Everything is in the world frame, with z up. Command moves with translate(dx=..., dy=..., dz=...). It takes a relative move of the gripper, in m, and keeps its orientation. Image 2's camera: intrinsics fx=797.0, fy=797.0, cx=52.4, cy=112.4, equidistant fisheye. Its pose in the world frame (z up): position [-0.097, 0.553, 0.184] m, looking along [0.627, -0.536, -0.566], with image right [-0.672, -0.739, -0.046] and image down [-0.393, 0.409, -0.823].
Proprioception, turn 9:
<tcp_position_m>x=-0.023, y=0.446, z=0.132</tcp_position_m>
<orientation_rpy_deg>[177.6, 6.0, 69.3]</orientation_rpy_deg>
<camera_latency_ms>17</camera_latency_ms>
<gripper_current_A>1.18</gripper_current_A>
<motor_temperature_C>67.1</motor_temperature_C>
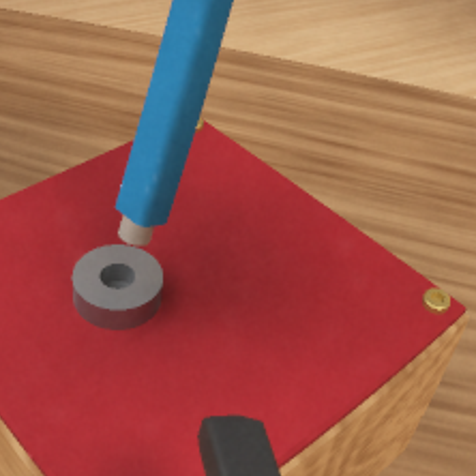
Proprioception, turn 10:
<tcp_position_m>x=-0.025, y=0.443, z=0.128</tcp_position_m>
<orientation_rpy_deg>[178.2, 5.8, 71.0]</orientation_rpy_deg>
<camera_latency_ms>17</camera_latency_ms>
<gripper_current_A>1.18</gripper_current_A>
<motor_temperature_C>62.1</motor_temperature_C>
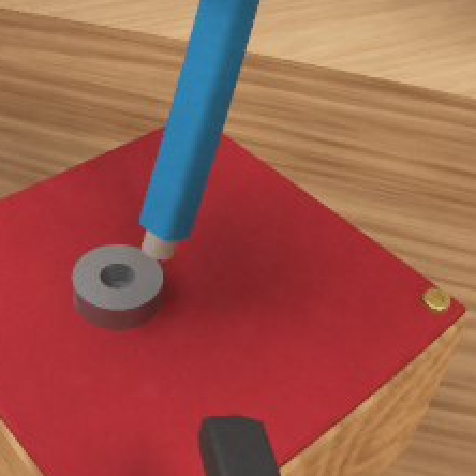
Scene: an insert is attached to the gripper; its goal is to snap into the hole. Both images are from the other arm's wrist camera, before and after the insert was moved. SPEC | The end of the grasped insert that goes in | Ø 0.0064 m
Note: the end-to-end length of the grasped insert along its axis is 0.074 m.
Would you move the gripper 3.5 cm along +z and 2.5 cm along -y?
translate(dx=0.000, dy=-0.025, dz=0.035)
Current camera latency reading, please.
17 ms
